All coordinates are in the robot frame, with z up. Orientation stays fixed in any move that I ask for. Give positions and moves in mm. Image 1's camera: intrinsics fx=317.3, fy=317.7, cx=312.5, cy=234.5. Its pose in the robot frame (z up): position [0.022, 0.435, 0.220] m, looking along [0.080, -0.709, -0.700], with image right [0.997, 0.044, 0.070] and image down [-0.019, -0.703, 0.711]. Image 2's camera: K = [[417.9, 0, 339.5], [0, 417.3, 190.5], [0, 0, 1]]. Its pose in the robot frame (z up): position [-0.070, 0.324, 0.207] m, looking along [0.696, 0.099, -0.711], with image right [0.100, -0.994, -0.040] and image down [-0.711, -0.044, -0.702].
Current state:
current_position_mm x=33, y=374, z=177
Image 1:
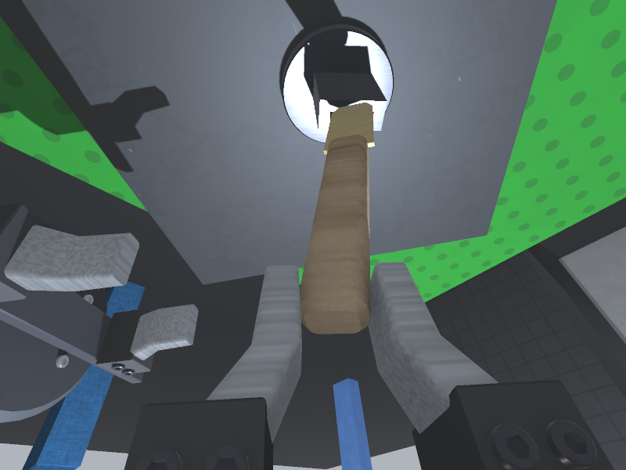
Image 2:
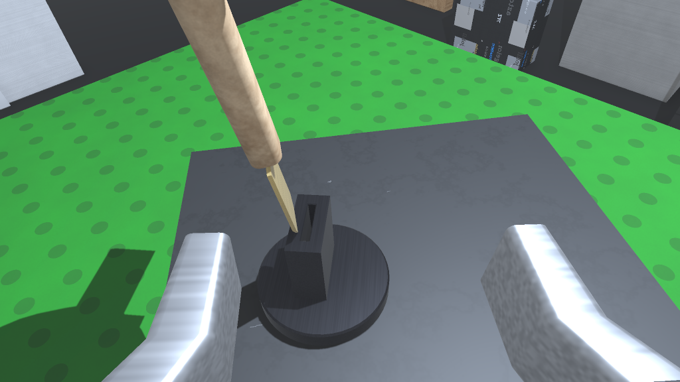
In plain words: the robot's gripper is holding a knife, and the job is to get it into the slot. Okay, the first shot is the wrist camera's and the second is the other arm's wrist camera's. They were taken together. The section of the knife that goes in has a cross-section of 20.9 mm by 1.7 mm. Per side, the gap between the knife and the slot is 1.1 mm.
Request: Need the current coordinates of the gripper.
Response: x=33, y=374, z=177

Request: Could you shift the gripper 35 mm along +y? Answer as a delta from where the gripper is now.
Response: x=0, y=35, z=0
